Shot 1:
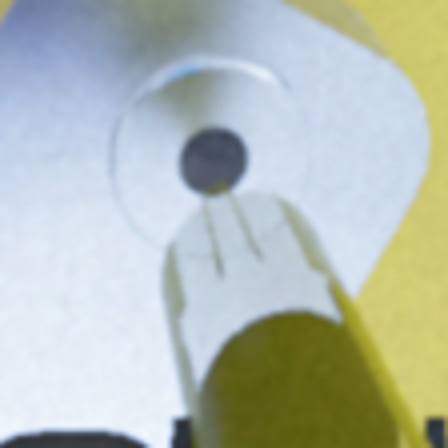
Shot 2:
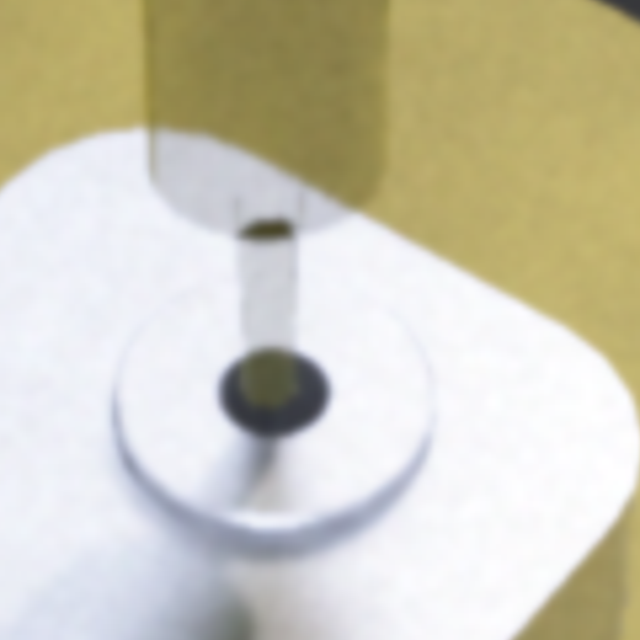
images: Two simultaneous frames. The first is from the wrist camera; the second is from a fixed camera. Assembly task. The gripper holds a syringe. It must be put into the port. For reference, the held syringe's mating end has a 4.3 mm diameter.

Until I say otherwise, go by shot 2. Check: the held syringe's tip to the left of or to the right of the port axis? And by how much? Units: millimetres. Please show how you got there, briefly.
Tip at (269, 389), port at (274, 392)
Gap along the axis ≈ 3.5 mm
Pushed straight in, it lands at (269, 421)
Its miss has a component of 4.7 px to the left
Scale that way ≈ 14.99 px/mm
Offset = 4.7 / 14.99 = 0.3 mm
=> 0.3 mm left
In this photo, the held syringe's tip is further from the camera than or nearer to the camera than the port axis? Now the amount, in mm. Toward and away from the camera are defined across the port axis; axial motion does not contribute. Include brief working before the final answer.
Shot 2: tip at (269, 389), port at (274, 392)
Shot 1: tip at (217, 200), port at (213, 162)
Let g be the gap along the axis, d the offset away from shot 2's camera, and s the offset to the right in shot 2
s ≈ -0.3 mm
In shot 2 it looks 0.2 mm out along the axis: 0.62 g + 0.78 d = 0.2
In shot 1 it looks 3.7 mm out along the axis: 0.44 g - 0.88 d + 0.18 s = 3.7
Solving: g = 3.5 mm, d = -2.5 mm
=> 2.5 mm nearer
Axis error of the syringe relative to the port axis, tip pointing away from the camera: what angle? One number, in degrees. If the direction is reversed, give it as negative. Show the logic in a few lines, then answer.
If it were straight, the syringe would be seen about 39° from end-on
It's seen about 46° from end-on
Its back end leans 46 - 39 = 7° further from the camera, so its tip points nearer to the camera
=> -7
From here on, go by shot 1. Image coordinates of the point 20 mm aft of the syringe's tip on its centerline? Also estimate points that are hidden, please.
(243, 276)
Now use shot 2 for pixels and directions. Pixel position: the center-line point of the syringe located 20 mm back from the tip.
(267, 162)
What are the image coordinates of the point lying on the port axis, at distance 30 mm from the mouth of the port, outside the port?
(274, 93)
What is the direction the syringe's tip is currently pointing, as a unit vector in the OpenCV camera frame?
[0.01, 0.75, 0.66]
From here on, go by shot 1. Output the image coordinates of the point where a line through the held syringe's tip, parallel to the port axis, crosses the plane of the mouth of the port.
(212, 185)
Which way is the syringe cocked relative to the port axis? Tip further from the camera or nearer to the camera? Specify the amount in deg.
8° further
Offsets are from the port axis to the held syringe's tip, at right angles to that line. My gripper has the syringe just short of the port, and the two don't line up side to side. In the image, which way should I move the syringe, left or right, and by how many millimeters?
Right, 0.8 mm
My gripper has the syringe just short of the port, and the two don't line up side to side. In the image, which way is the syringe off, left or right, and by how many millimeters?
Left, 0.8 mm
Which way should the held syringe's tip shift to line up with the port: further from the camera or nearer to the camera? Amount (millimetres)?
2.4 mm nearer
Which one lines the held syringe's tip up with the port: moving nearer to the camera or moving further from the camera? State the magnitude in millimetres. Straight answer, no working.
2.4 mm nearer
